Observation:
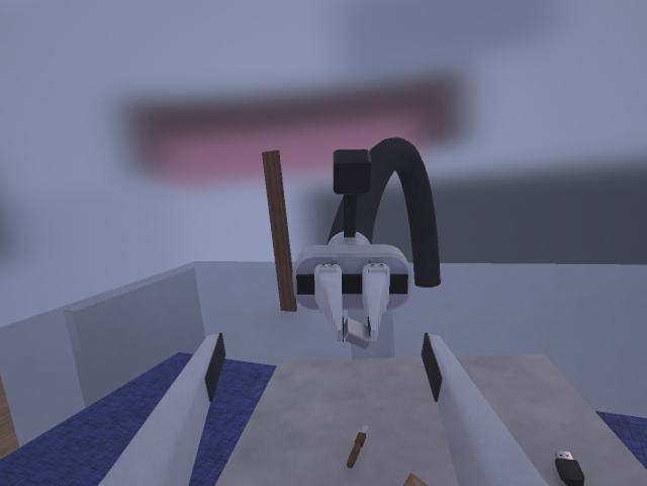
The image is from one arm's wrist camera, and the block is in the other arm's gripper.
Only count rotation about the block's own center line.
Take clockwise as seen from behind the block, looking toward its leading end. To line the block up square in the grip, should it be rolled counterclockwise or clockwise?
Clockwise
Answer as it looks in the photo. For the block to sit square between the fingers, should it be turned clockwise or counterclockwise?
Counterclockwise
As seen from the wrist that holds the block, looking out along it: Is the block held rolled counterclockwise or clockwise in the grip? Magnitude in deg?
25 degrees counterclockwise
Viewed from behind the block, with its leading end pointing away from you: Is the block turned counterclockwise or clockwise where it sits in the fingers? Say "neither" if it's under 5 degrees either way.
Counterclockwise
